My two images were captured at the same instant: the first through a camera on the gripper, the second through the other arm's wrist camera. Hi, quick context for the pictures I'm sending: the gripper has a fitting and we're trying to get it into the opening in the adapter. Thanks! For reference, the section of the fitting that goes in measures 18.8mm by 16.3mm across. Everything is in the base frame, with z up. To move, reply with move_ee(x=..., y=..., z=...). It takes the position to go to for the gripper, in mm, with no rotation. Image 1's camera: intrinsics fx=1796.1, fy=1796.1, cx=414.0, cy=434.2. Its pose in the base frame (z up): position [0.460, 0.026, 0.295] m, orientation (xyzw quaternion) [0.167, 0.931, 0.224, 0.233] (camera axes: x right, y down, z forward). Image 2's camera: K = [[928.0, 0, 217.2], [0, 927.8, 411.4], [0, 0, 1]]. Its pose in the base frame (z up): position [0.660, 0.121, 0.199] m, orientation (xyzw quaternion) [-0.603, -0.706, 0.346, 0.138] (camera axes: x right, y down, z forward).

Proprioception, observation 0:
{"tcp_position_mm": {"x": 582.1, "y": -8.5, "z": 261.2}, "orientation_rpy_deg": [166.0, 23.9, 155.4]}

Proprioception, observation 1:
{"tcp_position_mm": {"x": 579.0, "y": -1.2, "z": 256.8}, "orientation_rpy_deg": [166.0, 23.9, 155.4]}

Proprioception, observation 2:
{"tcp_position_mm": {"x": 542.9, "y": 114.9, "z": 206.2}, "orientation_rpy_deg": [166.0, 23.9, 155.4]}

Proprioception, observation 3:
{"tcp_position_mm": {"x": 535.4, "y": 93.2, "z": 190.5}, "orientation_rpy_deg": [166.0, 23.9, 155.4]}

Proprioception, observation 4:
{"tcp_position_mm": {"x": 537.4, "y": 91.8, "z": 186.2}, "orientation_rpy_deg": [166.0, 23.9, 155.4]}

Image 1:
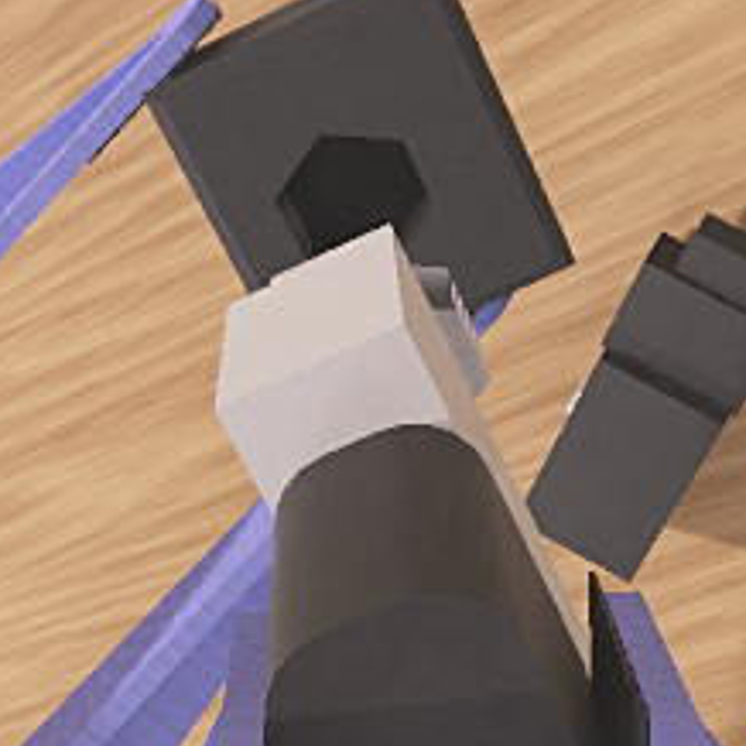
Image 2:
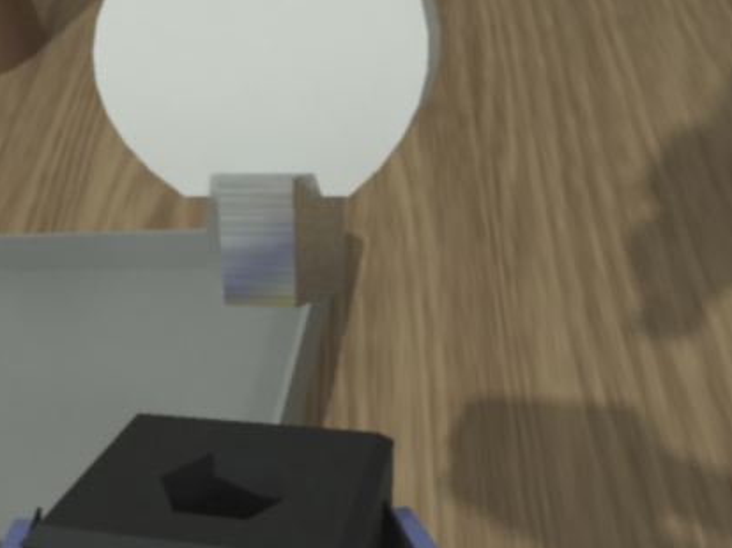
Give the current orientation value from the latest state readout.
[166.0, 23.9, 155.4]

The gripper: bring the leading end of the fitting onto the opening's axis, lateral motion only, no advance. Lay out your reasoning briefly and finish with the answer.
Now at {"x": 537.4, "y": 91.8, "z": 186.2}
Move by {"x": 1.4, "y": -7.7, "z": 1.1}
x: 537.4 + 1.4 = 538.8
y: 91.8 - 7.7 = 84.1
z: 186.2 + 1.1 = 187.3
=> move_ee(x=538.8, y=84.1, z=187.3)

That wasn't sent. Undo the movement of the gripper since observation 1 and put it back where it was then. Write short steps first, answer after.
Now at {"x": 537.4, "y": 91.8, "z": 186.2}
Move by {"x": 41.6, "y": -93.0, "z": 70.6}
x: 537.4 + 41.6 = 579.0
y: 91.8 - 93.0 = -1.2
z: 186.2 + 70.6 = 256.8
=> move_ee(x=579.0, y=-1.2, z=256.8)

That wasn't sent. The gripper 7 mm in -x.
move_ee(x=530.4, y=91.8, z=186.2)
